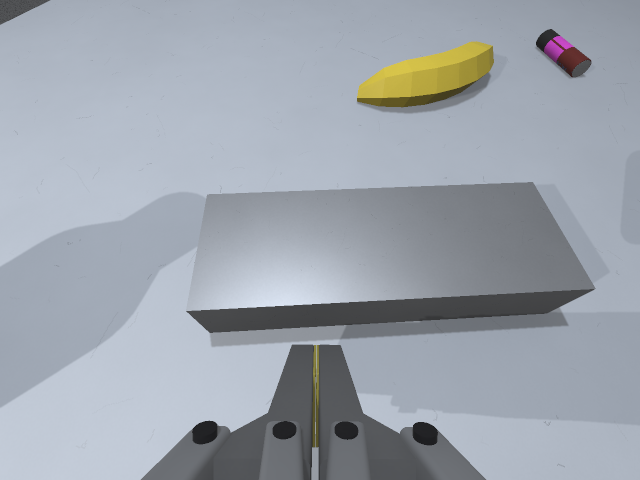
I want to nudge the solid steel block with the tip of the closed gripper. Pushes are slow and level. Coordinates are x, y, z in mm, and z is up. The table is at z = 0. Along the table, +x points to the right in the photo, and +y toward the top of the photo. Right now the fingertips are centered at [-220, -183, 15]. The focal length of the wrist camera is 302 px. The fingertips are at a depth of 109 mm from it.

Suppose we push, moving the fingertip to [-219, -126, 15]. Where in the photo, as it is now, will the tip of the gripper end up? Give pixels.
[319, 240]

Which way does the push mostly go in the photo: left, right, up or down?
up

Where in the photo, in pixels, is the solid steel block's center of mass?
[378, 254]

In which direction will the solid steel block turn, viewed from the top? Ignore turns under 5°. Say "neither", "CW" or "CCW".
CW

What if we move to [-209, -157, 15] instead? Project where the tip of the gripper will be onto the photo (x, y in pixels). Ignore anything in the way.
[343, 305]

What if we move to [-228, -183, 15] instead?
[294, 374]

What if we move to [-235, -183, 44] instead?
[265, 358]
